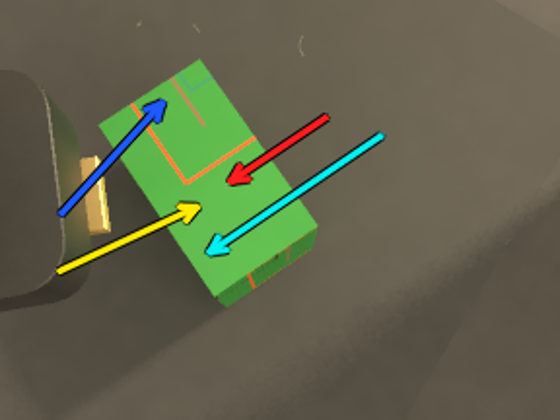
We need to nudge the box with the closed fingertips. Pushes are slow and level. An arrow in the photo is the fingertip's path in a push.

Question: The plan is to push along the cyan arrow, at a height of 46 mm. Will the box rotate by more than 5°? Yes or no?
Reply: Yes
